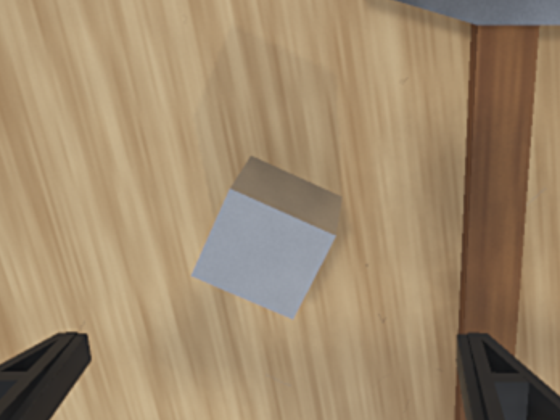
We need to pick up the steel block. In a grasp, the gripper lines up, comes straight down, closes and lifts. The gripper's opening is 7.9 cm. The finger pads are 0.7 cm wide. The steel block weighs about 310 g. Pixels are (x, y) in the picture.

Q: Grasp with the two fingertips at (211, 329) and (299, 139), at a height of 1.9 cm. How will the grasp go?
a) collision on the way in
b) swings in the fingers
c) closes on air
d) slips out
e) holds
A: e
